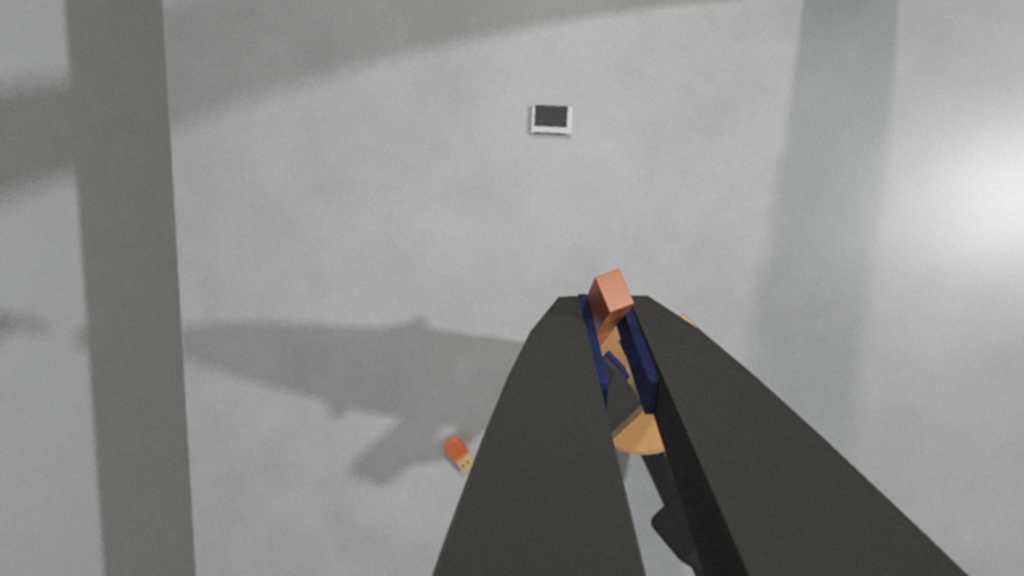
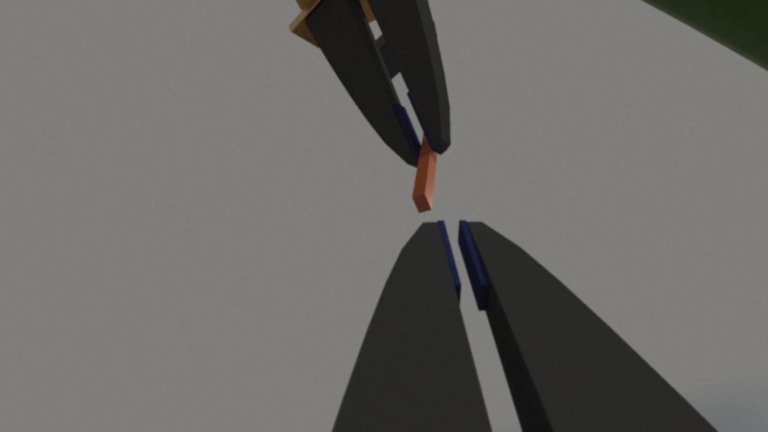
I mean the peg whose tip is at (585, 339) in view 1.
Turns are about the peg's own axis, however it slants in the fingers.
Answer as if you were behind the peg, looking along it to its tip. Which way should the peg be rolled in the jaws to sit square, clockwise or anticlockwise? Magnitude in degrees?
Clockwise, 20°
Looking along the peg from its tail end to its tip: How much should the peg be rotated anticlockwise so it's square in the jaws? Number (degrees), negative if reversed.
-20
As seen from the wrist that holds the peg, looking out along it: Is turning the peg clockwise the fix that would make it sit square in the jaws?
Yes
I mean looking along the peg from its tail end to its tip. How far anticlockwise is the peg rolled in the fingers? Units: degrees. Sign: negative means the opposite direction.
+20
